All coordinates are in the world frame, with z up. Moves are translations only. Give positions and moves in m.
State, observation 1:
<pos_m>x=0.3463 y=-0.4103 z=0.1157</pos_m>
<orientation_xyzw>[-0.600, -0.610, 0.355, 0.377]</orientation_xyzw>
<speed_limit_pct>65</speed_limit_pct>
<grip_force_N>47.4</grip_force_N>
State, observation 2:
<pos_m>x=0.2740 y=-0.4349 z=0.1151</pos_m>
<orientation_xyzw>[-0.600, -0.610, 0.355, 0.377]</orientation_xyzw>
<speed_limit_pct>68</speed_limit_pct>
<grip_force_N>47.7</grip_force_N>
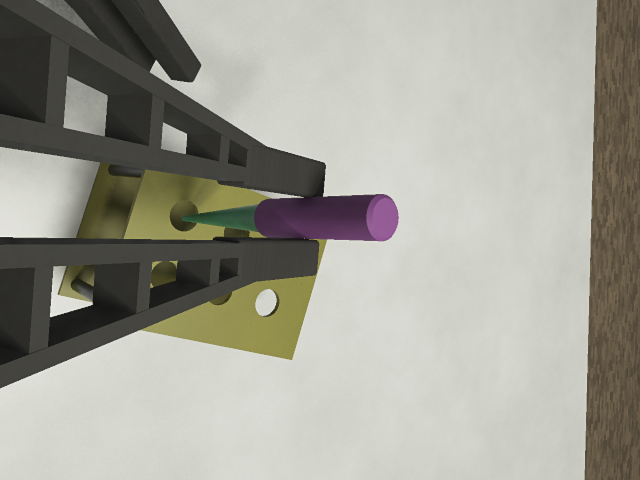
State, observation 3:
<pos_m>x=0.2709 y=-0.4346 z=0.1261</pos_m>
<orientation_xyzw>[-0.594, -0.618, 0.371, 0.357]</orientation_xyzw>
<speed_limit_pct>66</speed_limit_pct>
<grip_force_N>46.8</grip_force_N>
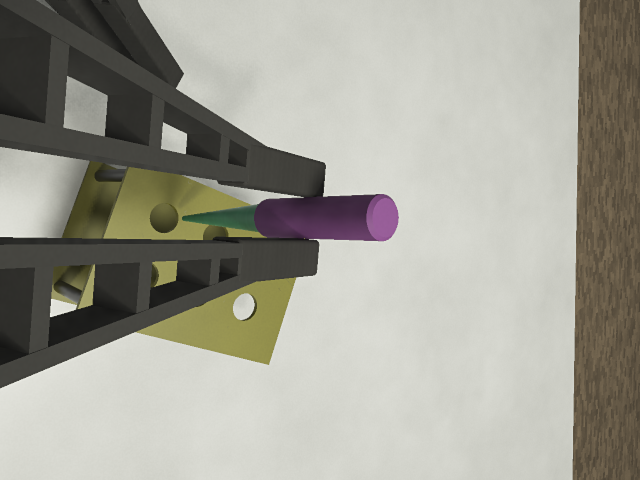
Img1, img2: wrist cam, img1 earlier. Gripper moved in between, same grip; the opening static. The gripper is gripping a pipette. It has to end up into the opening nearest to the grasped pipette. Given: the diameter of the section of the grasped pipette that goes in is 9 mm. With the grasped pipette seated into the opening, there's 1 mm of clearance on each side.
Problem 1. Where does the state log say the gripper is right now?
x=0.2709 y=-0.4346 z=0.1261

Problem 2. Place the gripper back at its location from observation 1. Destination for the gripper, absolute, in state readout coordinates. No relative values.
x=0.3463 y=-0.4103 z=0.1157
